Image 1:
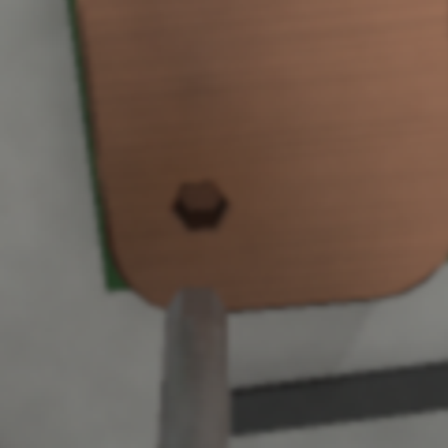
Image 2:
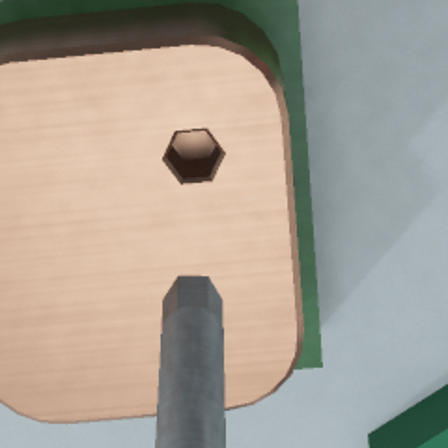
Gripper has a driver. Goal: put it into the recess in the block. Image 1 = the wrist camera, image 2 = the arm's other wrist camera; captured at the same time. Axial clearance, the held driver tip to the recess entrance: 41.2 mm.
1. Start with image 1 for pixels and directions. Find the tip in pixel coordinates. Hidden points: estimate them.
[196, 310]
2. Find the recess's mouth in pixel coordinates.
[200, 209]
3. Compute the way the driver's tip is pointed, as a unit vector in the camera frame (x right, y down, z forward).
[0.01, -0.47, 0.88]
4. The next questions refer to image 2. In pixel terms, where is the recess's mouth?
[193, 156]
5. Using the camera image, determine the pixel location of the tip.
[192, 298]
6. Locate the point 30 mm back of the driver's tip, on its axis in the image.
[190, 417]
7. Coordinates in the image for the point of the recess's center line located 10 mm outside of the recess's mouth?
[193, 180]
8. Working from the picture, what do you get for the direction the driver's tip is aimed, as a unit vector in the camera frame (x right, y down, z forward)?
[0.01, -0.51, 0.86]
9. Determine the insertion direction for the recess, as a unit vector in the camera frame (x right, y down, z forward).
[0.01, -0.50, 0.87]
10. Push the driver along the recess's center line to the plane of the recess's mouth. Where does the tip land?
[195, 180]
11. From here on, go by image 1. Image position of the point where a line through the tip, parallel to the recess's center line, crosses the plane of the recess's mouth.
[198, 184]
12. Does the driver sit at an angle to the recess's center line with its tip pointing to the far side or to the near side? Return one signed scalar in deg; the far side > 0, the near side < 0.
1
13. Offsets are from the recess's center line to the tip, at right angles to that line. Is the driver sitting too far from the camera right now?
No
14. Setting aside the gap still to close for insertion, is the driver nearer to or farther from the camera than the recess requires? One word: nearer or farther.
nearer
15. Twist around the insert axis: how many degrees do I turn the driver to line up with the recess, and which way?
7°, counterclockwise
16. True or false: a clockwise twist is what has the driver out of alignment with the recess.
True
